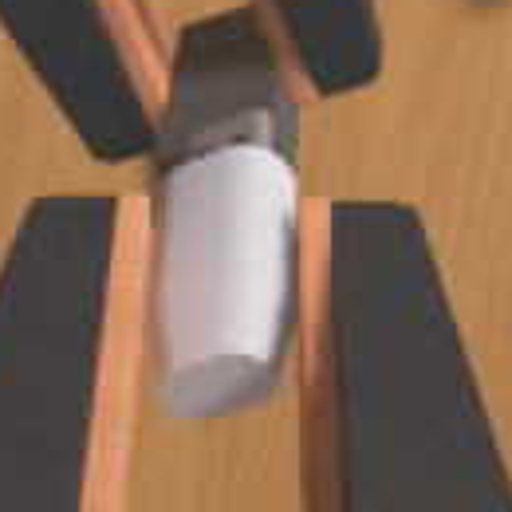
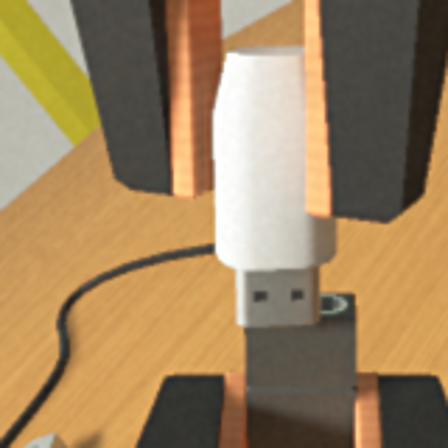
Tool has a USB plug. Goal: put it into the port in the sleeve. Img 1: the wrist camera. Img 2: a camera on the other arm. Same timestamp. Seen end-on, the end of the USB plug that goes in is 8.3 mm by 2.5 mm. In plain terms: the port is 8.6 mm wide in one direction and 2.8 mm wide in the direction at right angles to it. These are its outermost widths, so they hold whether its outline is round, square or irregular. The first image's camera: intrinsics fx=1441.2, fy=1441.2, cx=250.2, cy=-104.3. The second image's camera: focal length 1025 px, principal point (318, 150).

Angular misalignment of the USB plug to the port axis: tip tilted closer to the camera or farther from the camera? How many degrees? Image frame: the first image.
closer, 5 degrees
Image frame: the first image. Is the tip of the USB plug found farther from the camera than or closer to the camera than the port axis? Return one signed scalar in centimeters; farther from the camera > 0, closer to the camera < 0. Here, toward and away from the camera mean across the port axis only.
-0.5
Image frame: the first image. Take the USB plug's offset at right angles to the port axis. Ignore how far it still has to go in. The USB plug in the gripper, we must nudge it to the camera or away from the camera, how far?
Away from the camera, 5 mm.
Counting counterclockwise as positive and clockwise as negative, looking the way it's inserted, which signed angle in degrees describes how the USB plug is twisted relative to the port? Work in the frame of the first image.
5°
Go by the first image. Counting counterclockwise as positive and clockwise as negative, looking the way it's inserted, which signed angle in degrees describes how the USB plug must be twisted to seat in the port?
-5°
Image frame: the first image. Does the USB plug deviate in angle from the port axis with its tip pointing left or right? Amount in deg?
left, 3 degrees
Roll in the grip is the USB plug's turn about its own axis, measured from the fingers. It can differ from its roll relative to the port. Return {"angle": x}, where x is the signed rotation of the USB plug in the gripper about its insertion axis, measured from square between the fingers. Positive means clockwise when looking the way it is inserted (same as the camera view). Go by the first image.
{"angle": -29}
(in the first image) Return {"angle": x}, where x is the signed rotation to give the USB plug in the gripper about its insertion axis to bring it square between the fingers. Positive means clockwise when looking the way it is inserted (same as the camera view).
{"angle": 29}
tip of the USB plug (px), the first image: (228, 130)
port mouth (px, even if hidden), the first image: (224, 172)
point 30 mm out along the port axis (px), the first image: (193, 439)
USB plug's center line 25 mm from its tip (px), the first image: (219, 363)
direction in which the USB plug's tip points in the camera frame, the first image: [0.01, -0.54, 0.84]
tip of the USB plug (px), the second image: (278, 322)
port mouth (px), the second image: (301, 304)
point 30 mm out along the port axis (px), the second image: (299, 18)
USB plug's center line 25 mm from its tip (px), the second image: (274, 73)
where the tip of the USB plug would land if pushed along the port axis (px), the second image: (278, 324)
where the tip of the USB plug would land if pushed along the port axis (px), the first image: (228, 128)
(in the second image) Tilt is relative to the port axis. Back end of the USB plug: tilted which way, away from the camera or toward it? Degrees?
Away from the camera, 6°
